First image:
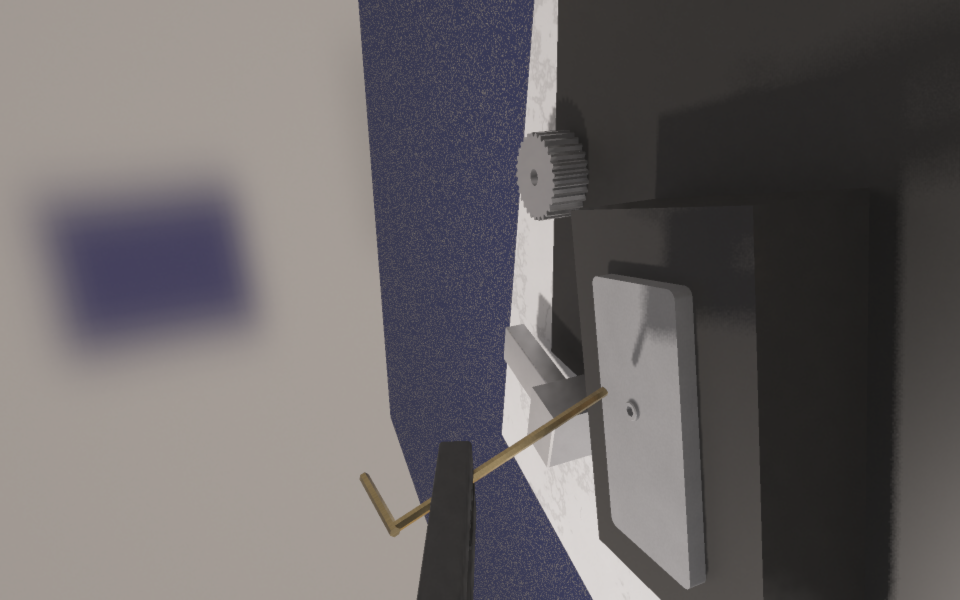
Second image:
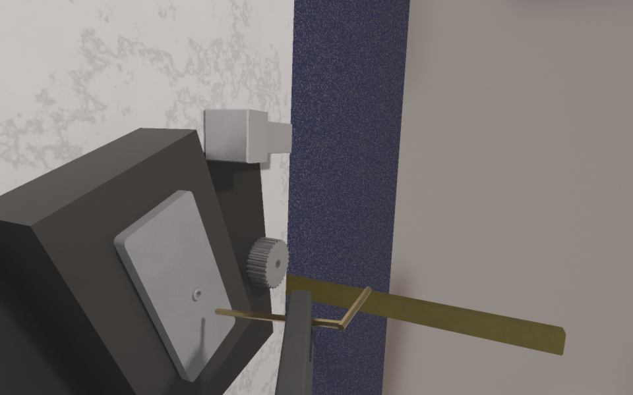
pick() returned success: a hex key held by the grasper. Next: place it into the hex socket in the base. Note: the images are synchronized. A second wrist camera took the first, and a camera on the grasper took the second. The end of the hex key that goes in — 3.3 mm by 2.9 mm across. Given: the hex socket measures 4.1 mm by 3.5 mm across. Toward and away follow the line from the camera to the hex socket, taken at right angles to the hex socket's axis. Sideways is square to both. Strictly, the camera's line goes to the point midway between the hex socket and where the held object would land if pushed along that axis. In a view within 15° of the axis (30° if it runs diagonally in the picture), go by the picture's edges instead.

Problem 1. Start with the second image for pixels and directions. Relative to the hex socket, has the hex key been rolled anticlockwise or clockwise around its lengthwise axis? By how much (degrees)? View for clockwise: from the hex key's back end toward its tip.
Hard to tell from this view: probably between 40° clockwise and 3° clockwise. A closer look or another angle would help.
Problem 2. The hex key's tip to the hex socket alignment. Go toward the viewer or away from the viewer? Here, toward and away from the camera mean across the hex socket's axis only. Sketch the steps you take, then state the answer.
The second image: tip at x=216, y=311, hex socket at x=198, y=294
The first image: tip at x=605, y=390, hex socket at x=629, y=411
Let g be the gap along the axis, d the offset away from the second image's camera, and s the offset downward in the second image
s ≈ 6.3 mm
In the second image it looks 12.1 mm out along the axis: 0.8 g + 0.6 d - 0.01 s = 12.1
In the first image it looks -8.7 mm across the axis (down is positive): -0.99 d - 0.16 s = -8.7
Solving: g = 9.4 mm, d = 7.8 mm
Answer: Toward
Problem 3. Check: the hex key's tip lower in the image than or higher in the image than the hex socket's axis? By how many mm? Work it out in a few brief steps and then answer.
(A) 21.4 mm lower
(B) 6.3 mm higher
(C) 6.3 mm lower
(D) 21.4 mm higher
Tip at x=216, y=311, hex socket at x=198, y=294
Gap along the axis ≈ 9.4 mm
Pushed straight in, it lands at x=203, y=307
Its miss has a component of 12.0 px toward the bottom of the picture
Scale that way ≈ 1.91 px/mm
Offset = 12.0 / 1.91 = 6.3 mm
Answer: C
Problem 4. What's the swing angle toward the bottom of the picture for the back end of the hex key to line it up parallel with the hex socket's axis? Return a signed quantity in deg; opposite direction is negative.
5
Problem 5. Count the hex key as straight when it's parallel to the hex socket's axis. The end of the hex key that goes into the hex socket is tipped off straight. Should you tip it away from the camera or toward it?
toward
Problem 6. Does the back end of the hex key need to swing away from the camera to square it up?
Yes
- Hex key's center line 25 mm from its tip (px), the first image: x=546, y=428
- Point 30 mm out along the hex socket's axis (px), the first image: x=553, y=432
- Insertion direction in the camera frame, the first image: [0.93, -0.17, 0.32]
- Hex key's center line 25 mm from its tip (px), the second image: x=249, y=314
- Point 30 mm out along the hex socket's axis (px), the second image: x=244, y=305
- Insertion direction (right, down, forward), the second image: [-0.92, -0.09, 0.38]
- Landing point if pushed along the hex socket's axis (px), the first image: x=628, y=384
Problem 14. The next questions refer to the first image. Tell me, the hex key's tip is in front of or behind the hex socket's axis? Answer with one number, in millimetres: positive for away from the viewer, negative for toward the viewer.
-4.7
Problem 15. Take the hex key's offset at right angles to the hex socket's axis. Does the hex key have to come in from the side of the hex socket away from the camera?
No
